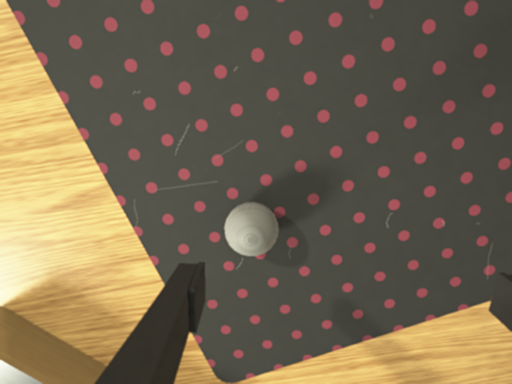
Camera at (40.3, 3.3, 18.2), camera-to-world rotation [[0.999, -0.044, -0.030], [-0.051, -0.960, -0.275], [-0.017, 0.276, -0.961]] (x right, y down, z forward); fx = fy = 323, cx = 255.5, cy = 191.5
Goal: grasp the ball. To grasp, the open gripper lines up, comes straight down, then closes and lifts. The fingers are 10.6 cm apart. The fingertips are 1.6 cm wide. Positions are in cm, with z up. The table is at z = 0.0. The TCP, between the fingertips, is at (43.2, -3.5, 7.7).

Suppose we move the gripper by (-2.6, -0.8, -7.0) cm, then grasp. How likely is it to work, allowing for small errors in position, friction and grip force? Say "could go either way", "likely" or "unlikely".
likely

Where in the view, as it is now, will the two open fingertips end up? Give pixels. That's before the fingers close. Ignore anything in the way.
(181, 230) and (362, 236)
